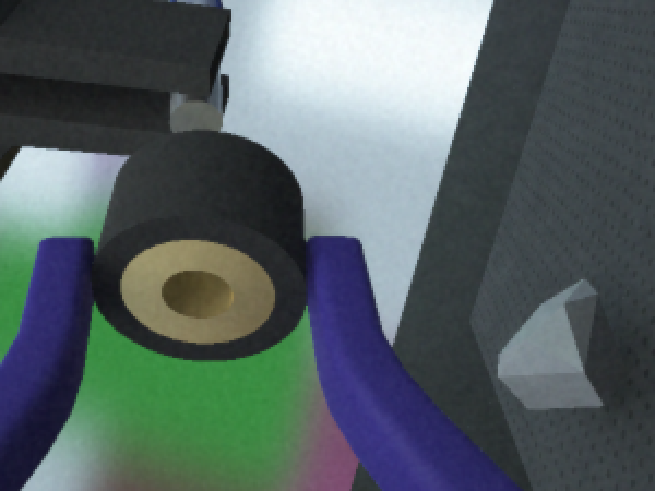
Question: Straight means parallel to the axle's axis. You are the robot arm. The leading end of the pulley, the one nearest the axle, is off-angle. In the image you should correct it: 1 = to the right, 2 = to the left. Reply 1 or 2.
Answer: 2
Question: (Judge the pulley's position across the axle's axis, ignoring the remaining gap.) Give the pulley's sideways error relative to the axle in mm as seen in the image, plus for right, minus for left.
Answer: +1.9 mm
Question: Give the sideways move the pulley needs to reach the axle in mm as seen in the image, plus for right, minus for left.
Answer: -1.9 mm
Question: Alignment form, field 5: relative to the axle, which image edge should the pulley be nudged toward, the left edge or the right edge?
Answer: Left edge
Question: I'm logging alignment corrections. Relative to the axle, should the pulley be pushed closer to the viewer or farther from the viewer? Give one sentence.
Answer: It should be pushed closer to the viewer.
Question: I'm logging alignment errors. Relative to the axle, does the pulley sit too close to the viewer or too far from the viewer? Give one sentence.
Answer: It sits too far from the viewer.
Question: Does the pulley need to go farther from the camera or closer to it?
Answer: Closer to the camera, by 1.1 mm.
